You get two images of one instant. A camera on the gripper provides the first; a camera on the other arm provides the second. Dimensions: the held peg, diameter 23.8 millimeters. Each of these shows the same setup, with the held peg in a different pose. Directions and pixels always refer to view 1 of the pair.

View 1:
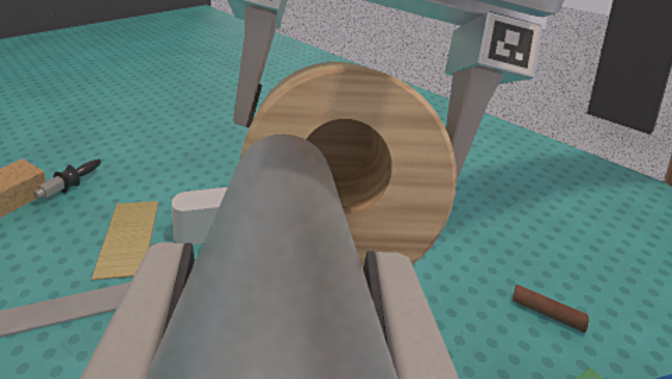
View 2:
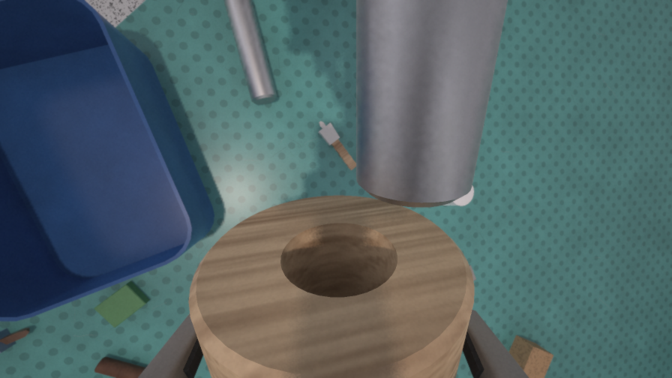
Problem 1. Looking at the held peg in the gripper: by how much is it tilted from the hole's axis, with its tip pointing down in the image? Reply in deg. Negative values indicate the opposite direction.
0
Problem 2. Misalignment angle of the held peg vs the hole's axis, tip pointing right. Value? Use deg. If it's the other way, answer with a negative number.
0
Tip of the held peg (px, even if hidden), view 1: (282, 181)
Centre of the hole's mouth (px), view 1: (344, 166)

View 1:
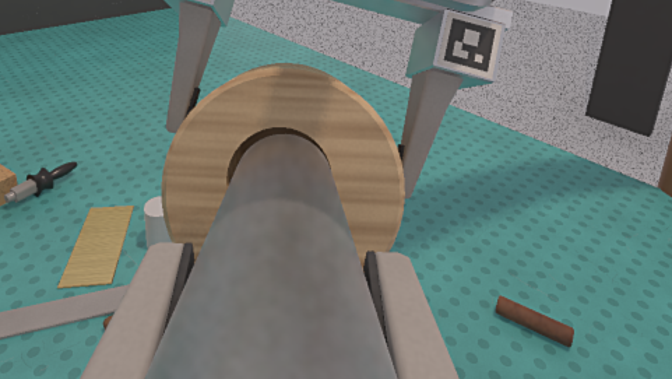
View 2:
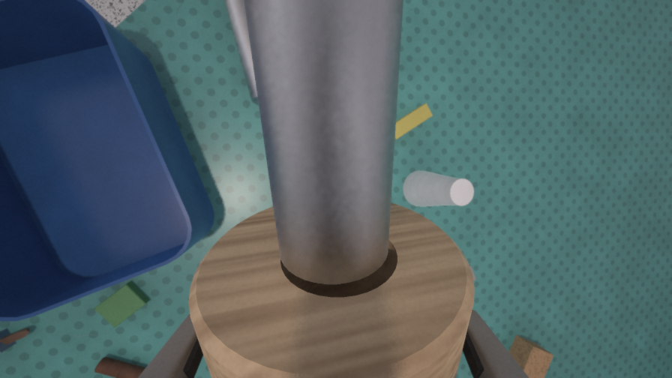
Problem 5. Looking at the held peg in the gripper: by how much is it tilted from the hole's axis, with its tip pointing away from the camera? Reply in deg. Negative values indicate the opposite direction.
0
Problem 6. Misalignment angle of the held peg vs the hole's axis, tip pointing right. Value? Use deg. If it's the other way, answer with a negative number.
0
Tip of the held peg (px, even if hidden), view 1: (283, 181)
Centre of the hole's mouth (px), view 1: (279, 180)

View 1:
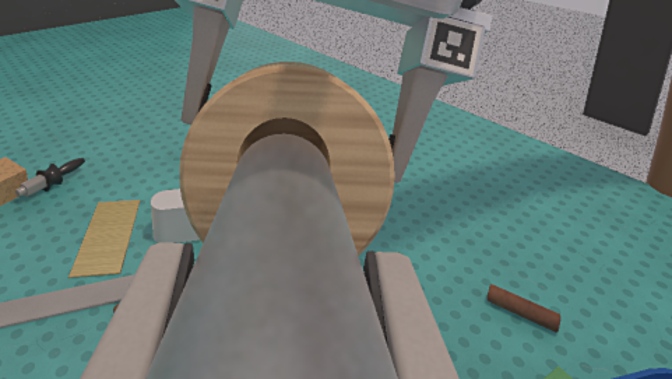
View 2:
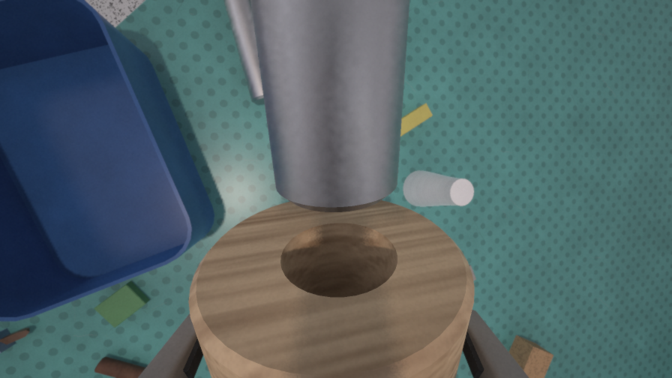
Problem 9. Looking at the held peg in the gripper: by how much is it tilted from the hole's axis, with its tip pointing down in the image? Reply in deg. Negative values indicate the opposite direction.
0
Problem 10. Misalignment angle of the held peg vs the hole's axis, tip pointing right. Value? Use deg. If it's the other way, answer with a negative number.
0
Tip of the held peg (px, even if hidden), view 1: (282, 181)
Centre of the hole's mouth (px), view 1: (283, 164)

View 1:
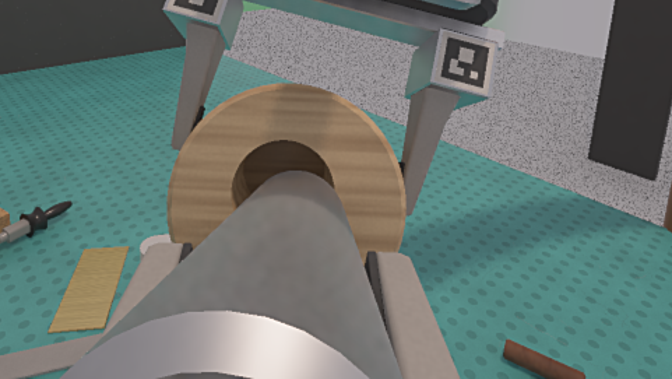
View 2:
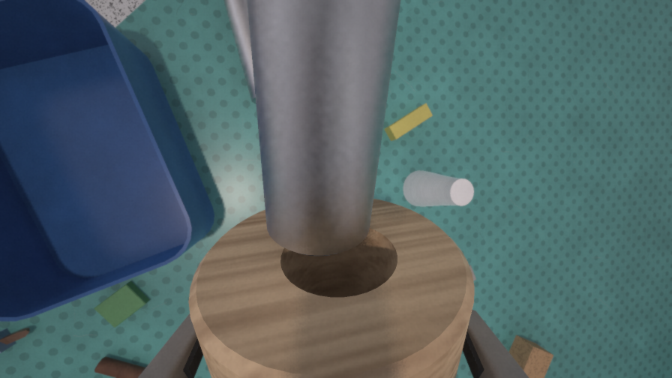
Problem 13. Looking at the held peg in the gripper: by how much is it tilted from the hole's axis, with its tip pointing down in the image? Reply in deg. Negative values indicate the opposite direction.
5
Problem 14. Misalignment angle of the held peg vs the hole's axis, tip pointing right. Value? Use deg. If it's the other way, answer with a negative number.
4
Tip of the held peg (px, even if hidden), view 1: (296, 221)
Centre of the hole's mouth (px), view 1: (283, 193)
